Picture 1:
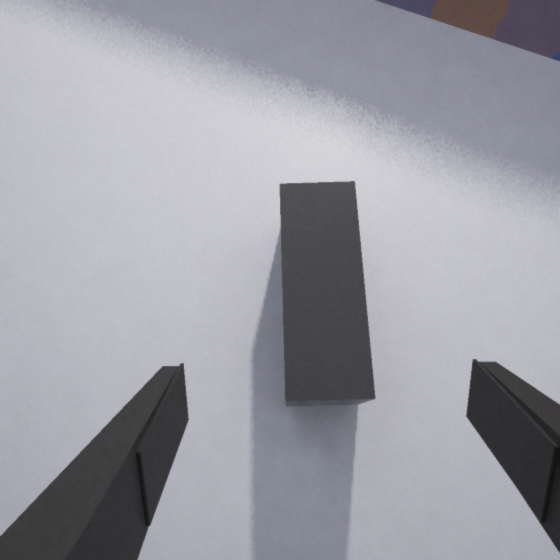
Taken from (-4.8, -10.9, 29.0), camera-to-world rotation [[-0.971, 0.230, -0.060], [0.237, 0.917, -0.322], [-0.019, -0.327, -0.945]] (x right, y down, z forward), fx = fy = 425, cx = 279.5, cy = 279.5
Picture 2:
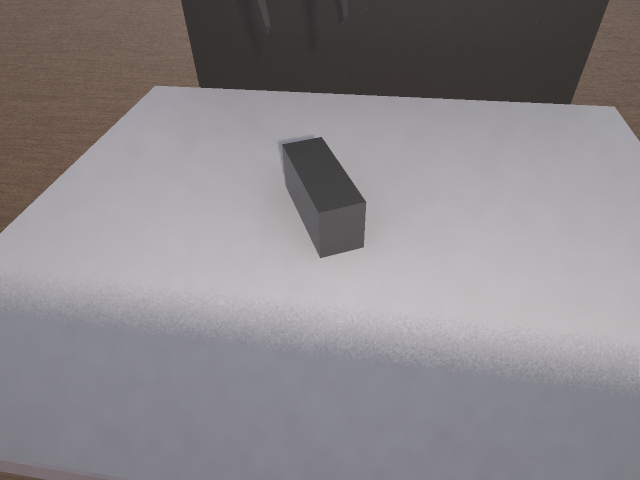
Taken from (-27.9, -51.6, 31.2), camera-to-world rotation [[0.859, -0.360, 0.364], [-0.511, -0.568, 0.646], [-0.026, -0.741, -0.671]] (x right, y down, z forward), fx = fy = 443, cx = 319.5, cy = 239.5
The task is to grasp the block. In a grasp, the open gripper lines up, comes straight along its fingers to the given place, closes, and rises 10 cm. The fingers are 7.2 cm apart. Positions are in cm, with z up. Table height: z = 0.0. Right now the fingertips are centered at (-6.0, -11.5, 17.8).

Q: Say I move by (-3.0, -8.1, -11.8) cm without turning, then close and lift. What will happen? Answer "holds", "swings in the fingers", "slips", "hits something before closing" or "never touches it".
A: holds

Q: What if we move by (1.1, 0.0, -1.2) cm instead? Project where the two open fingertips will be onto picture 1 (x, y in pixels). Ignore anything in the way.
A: (157, 403) and (414, 399)

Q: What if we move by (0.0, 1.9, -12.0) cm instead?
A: (245, 447) and (387, 446)
